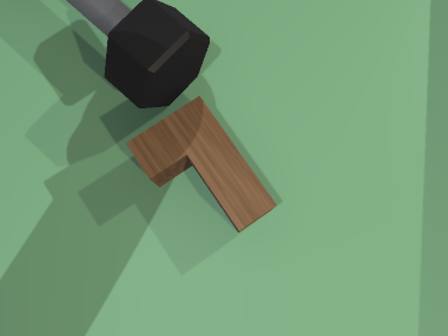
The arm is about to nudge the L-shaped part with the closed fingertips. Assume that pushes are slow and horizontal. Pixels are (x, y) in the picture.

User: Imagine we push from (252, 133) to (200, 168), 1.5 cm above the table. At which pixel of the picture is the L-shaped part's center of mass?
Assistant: (205, 164)

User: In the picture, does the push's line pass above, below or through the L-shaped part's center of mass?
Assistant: Through it

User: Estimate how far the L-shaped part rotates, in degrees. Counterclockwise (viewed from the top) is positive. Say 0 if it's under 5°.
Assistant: 0
